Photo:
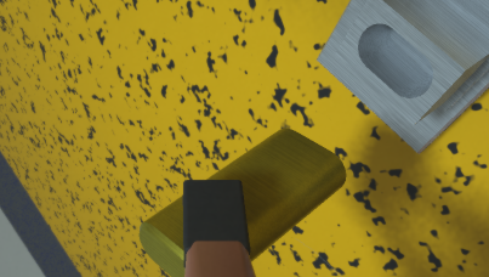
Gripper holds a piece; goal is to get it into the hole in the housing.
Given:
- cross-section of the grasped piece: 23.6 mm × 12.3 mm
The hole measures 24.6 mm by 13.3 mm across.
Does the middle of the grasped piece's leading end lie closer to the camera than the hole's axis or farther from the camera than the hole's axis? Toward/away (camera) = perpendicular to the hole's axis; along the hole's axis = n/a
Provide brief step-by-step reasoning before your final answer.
Tip at (310, 157), hole at (393, 61)
Gap along the axis ≈ 35.2 mm
Pushed straight in, it lands at (385, 106)
Its miss has a component of 31.1 px farther from the camera
Scale that way ≈ 3.21 px/mm
Offset = 31.1 / 3.21 = 9.7 mm
Final answer: Farther

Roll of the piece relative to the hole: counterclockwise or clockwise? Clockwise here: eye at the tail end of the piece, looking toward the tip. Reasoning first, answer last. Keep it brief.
Across its tip, its midline runs from (280, 139) to (343, 176)
Matched to the hole, that would run from (283, 131) to (339, 184)
So it's rolled about 16° counterclockwise
Final answer: Counterclockwise

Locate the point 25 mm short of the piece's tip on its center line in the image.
(248, 203)

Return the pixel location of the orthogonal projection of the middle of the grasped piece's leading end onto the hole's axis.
(314, 111)

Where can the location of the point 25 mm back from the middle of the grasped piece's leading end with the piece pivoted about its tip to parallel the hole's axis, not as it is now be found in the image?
(246, 201)
